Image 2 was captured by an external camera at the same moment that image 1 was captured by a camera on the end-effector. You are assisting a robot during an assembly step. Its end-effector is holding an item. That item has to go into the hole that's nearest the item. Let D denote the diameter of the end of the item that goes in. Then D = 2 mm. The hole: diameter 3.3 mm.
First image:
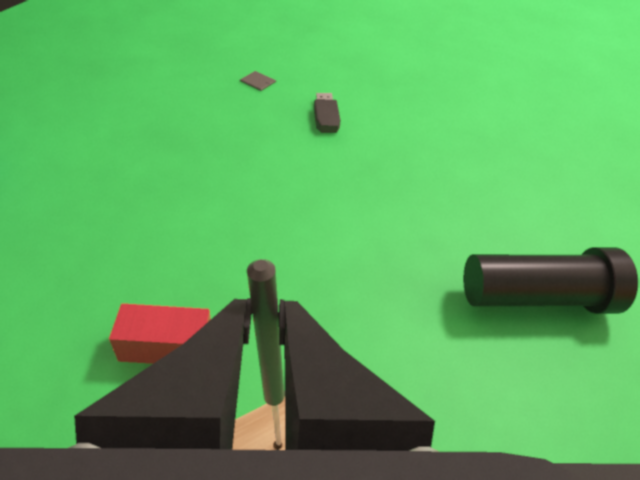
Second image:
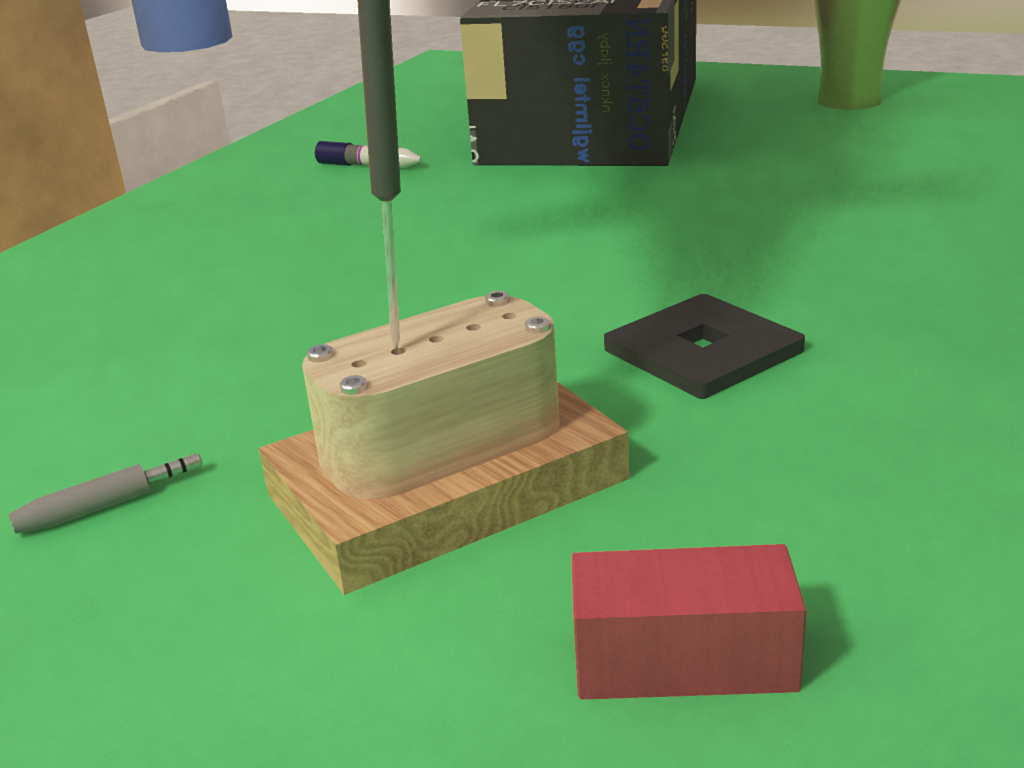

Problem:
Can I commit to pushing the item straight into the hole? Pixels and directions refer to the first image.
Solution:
Not yet. Swing the item's rear end 3.4° right, pivoting on its tip. Then push it straight in.
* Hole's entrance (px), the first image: (277, 444)
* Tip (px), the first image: (279, 445)
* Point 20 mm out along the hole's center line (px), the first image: (278, 419)
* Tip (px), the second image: (396, 350)
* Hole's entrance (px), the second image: (398, 351)
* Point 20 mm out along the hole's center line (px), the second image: (387, 265)
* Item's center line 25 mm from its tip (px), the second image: (389, 242)
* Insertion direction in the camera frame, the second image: [0.07, 0.87, 0.48]
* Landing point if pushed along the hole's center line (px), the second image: (396, 351)
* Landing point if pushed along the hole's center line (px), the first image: (279, 445)

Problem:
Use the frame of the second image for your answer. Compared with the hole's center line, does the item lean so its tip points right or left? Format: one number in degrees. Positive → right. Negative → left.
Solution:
-3.4
